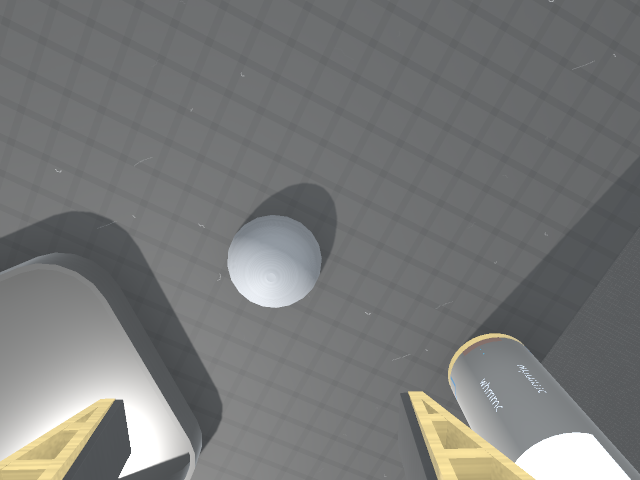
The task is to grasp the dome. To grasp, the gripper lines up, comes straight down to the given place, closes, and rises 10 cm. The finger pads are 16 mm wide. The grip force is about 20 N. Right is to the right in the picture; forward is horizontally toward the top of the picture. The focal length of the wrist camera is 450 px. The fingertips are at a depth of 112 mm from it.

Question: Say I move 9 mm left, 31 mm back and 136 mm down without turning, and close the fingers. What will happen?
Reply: It slips out of the fingers as they lift.

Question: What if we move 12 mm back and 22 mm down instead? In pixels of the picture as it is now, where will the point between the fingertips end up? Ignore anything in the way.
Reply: (274, 407)

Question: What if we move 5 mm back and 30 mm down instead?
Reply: (273, 371)

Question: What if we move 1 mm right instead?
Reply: (268, 422)

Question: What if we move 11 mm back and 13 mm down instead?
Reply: (269, 424)

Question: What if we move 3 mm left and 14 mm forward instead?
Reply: (248, 373)

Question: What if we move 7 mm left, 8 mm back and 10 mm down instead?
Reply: (241, 423)
